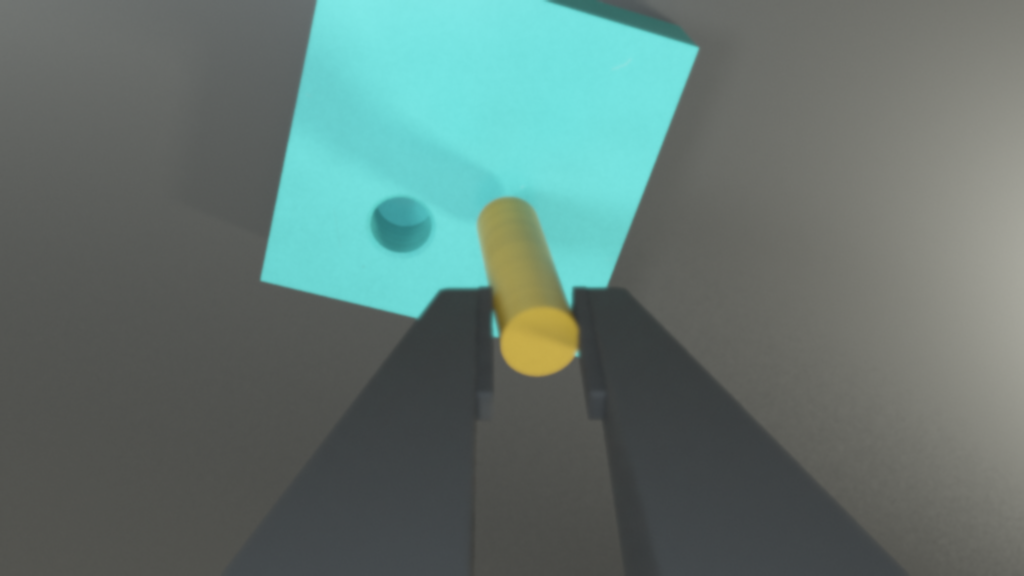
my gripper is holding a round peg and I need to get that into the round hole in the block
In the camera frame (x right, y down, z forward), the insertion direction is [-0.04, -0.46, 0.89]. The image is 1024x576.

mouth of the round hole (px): (400, 227)
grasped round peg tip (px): (507, 225)
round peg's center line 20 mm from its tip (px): (520, 271)
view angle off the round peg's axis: 24 degrees
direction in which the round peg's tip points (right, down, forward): [-0.12, -0.46, 0.88]
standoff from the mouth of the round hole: 6.5 mm
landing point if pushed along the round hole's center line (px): (506, 212)
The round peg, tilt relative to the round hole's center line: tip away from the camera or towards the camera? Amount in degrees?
1 degree away
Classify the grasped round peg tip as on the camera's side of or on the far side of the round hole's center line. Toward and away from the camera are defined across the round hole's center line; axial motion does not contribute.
camera's side
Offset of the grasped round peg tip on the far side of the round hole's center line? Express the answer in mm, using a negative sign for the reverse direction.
-4.2
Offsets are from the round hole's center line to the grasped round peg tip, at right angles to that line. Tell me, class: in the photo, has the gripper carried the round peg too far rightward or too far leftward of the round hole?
It has carried it too far rightward.
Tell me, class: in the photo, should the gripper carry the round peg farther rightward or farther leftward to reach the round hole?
It should carry it farther leftward.
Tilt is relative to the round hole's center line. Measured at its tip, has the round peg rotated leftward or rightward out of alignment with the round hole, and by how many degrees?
Leftward, 4°
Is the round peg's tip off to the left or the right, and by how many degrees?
The left, 4°
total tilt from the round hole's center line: 4 degrees
